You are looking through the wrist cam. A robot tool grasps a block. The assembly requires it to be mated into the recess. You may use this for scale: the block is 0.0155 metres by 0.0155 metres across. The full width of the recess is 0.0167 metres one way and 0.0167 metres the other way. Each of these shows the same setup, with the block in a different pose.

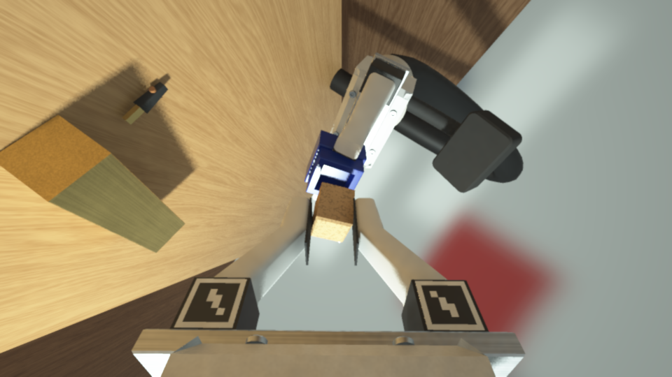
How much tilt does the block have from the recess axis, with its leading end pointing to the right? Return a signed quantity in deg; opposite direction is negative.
4

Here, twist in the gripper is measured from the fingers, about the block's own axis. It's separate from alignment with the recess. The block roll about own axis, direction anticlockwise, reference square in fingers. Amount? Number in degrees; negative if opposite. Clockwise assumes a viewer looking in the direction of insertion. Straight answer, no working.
-14

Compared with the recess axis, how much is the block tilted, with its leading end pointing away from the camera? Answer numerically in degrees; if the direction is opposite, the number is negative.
-10

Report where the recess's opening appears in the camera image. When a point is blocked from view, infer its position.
[334, 182]

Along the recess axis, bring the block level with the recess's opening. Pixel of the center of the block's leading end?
[335, 179]

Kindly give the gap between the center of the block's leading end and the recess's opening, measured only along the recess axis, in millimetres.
12.4

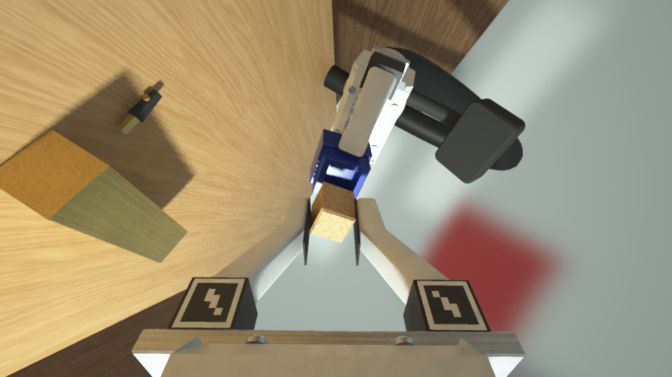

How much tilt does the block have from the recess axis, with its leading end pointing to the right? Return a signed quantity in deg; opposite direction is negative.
1

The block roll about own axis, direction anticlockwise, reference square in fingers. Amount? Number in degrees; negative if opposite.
-22

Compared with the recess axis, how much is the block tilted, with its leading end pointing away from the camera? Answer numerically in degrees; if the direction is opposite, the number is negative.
4

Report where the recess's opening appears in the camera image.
[340, 181]

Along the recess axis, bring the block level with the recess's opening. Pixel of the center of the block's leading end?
[332, 185]

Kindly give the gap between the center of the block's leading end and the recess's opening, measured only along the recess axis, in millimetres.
9.7

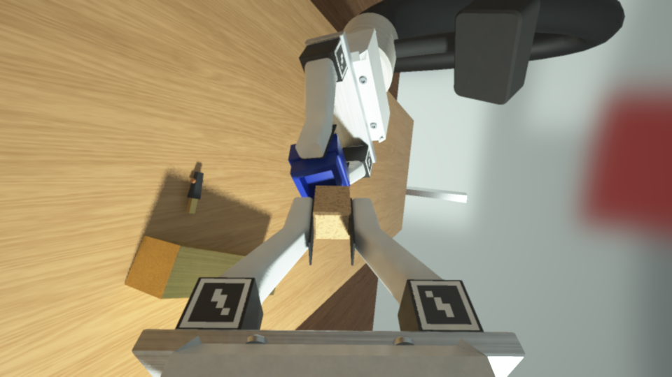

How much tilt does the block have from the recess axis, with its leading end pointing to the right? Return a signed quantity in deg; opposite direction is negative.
1

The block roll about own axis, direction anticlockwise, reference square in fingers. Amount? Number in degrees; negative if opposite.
0

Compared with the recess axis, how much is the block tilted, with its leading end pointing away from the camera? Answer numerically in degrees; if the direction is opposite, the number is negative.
5

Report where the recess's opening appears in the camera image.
[320, 186]

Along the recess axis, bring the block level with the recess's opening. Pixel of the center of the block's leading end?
[332, 185]

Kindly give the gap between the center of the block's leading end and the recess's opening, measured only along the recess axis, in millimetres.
9.2

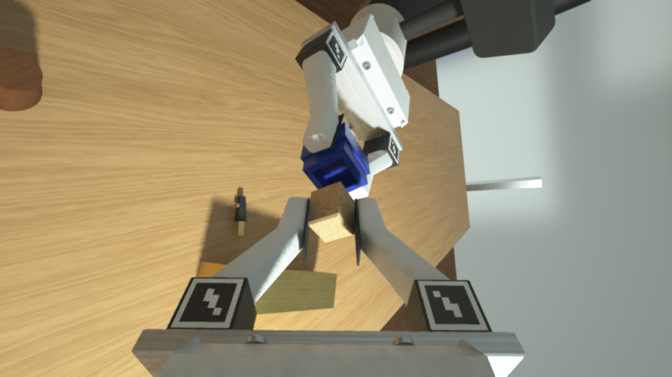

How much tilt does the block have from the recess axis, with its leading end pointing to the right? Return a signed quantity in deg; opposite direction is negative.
2

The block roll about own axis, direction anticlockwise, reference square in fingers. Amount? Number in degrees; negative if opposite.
30

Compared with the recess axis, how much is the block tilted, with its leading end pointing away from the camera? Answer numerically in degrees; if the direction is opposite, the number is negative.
-6

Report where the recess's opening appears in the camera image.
[335, 177]

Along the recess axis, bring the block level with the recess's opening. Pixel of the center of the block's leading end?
[334, 185]

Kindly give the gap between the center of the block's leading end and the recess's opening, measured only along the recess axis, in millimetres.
7.8

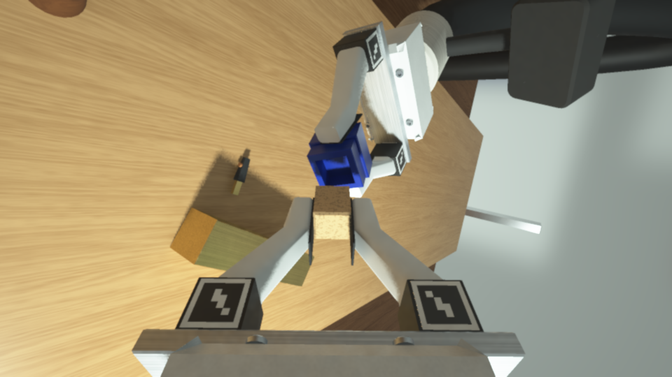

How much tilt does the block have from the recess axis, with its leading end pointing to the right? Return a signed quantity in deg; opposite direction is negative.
-11

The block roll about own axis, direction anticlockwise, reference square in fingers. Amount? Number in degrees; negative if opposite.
0

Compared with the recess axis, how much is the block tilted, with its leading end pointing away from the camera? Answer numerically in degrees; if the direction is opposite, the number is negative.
7

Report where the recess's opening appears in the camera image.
[335, 172]

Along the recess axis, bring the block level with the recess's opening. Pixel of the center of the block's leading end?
[338, 180]

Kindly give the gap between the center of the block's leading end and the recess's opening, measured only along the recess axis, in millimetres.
13.7

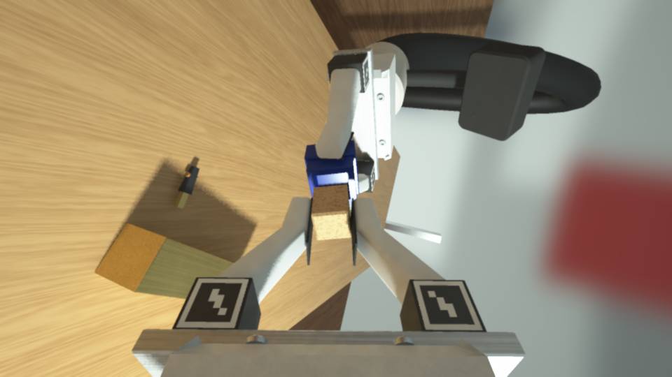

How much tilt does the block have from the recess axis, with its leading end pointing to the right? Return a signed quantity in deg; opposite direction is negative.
0

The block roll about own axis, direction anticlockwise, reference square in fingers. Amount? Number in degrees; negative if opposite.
8

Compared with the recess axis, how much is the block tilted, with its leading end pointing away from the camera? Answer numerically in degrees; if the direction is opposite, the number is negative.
0

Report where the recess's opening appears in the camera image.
[332, 188]

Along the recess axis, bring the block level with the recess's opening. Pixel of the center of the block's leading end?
[332, 187]

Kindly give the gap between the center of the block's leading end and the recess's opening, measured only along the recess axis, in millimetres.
8.7

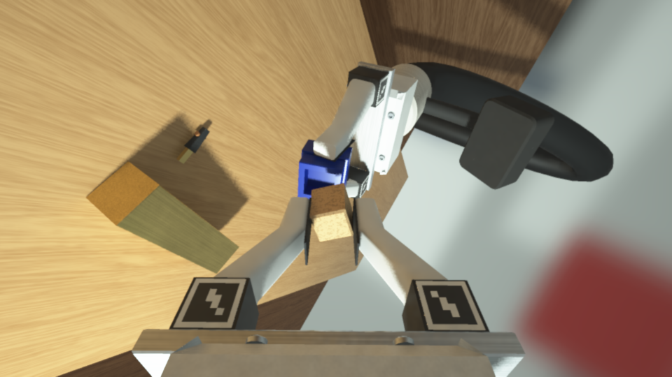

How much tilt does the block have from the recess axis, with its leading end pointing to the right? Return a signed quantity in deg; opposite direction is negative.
-10

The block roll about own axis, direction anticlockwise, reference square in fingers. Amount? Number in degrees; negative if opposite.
16

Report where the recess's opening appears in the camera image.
[318, 184]

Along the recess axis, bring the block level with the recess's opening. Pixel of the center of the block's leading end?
[338, 179]

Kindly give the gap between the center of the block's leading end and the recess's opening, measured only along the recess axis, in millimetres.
16.3

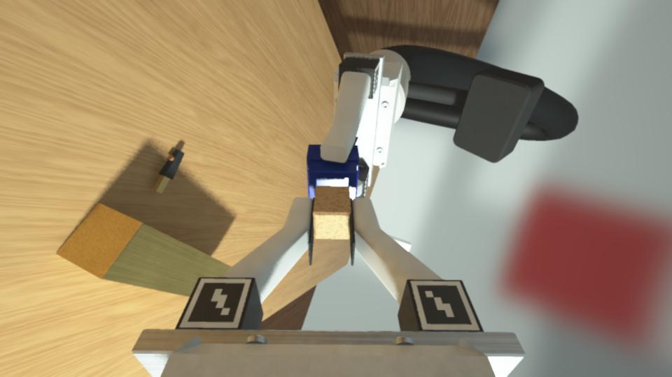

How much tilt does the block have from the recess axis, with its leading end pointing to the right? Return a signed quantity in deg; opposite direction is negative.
0

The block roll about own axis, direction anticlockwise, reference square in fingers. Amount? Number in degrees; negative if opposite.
0

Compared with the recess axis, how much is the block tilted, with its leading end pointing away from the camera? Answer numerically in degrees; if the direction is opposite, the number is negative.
0

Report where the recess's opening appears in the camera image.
[332, 191]

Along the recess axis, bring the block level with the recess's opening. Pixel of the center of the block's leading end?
[332, 191]

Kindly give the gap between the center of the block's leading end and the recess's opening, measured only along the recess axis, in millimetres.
4.9
